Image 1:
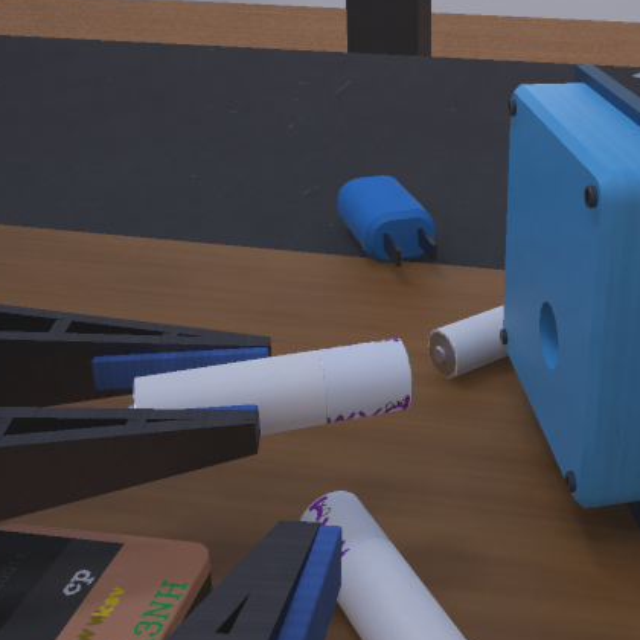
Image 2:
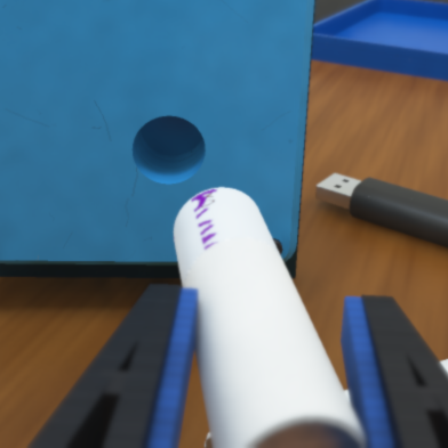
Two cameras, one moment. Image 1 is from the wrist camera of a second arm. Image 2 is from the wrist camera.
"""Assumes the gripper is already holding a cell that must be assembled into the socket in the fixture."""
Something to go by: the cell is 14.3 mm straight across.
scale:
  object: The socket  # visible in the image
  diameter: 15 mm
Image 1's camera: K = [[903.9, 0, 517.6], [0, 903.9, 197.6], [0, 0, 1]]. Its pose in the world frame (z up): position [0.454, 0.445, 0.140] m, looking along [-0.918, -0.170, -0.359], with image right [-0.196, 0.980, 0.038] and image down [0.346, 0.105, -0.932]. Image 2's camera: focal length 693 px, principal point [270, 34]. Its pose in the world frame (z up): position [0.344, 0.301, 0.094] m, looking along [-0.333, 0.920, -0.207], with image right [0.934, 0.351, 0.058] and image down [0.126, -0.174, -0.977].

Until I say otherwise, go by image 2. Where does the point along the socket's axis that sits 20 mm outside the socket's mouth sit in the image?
[162, 192]

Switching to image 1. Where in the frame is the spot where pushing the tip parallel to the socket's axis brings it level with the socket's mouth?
[561, 357]

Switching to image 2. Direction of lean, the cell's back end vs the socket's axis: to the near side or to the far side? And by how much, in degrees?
1° to the near side

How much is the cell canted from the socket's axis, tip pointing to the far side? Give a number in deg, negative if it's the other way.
1

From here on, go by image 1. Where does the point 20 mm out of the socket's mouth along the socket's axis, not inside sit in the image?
[459, 343]

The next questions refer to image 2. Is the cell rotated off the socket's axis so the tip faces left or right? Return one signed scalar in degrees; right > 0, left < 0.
-8

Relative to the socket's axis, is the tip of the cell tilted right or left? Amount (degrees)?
8° left

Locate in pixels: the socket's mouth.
[169, 150]

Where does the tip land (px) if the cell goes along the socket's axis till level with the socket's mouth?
[216, 150]

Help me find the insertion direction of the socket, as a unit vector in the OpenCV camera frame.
[-0.08, -0.21, 0.97]

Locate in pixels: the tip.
[217, 228]

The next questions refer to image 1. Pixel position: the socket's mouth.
[548, 335]

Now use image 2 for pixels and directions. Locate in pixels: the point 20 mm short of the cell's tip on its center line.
[240, 298]

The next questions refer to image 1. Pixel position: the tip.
[403, 373]

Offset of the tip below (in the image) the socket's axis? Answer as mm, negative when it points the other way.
4.9

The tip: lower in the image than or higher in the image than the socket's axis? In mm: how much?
4.9 mm lower
